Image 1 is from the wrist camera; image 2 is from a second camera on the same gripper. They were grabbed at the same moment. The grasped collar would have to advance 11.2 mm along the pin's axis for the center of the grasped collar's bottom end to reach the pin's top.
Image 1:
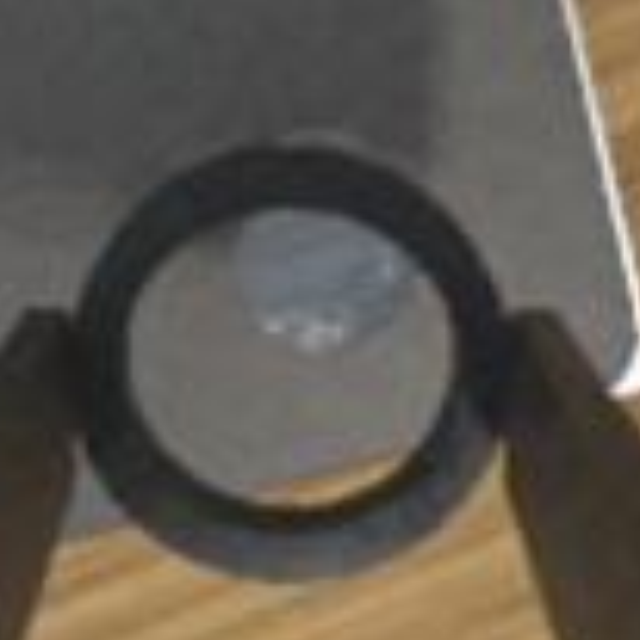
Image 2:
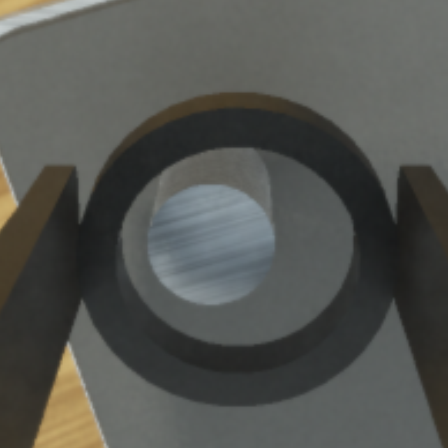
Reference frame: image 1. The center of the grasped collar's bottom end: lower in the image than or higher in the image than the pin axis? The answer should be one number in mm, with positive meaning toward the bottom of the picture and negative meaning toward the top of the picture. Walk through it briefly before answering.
Leading end at (290, 354), pin at (327, 264)
Gap along the axis ≈ 11.2 mm
Pushed straight on, it lands at (290, 315)
Its miss has a component of 51.2 px toward the bottom of the picture
Scale that way ≈ 11.85 px/mm
Offset = 51.2 / 11.85 = 4.3 mm
Answer: 4.3
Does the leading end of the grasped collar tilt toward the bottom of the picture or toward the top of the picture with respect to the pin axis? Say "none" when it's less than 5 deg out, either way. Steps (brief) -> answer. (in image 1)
Leading end at (290, 354)
10 mm back along its center line: (289, 390)
If it were straight, that would be at (290, 396)
The difference has a component of 5.3 px toward the top of the picture
At about 13.58 px/mm, that's 5.3 / 13.58 = 0.4 mm
Its back end leans asin(0.4 / 10) = 2° that way, so its leading end points toward the bottom of the picture
Answer: none
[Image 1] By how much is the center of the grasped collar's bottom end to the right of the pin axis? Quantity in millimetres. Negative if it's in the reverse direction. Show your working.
Leading end at (290, 354), pin at (327, 264)
Gap along the axis ≈ 11.2 mm
Pushed straight on, it lands at (290, 315)
Its miss has a component of 37.7 px to the left
Scale that way ≈ 12.33 px/mm
Offset = 37.7 / 12.33 = 3.1 mm
Answer: -3.1
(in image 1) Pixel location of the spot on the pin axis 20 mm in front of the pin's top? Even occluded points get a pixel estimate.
(334, 332)
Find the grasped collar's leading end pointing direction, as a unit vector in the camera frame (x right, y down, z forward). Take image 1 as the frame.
[0.00, -0.29, 0.96]
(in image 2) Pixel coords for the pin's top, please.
(211, 245)
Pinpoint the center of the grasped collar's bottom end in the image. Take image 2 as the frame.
(237, 241)
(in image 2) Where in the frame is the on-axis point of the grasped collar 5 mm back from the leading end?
(237, 259)
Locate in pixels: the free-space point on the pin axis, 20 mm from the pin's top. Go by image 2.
(206, 311)
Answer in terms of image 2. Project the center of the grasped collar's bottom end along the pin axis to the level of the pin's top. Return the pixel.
(237, 209)
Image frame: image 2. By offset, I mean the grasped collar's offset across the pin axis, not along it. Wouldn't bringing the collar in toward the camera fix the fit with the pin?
No
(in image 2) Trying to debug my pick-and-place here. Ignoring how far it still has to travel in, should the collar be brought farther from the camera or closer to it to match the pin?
Farther
